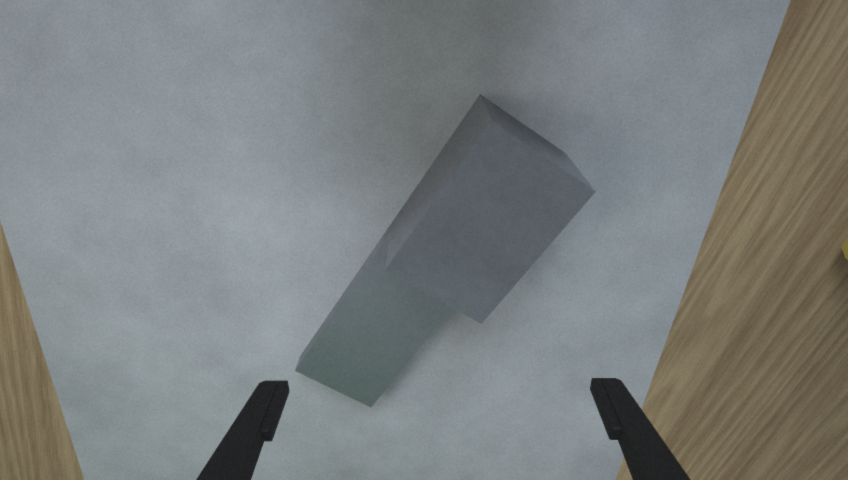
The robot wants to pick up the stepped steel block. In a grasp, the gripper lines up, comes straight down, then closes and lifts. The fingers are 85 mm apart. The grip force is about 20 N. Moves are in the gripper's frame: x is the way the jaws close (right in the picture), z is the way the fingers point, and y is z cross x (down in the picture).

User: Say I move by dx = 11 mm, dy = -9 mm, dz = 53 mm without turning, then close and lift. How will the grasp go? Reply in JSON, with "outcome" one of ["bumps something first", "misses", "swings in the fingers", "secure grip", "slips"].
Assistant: {"outcome": "slips"}

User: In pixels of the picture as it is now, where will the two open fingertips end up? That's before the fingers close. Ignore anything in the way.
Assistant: (351, 264) and (582, 261)
